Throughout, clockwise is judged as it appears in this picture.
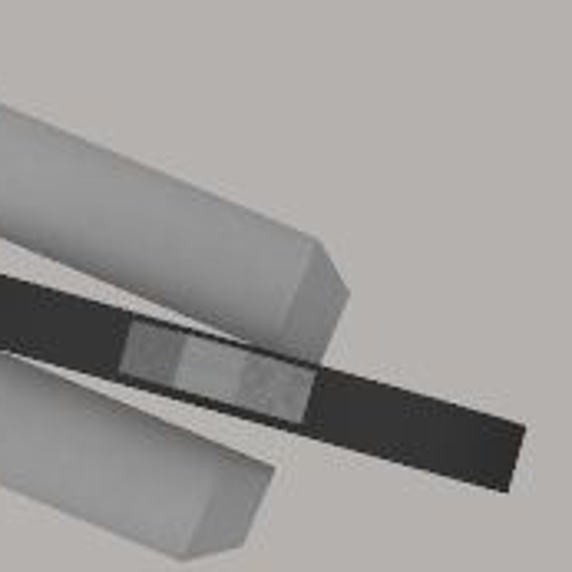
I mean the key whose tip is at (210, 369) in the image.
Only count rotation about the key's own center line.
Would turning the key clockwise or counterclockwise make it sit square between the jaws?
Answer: Clockwise
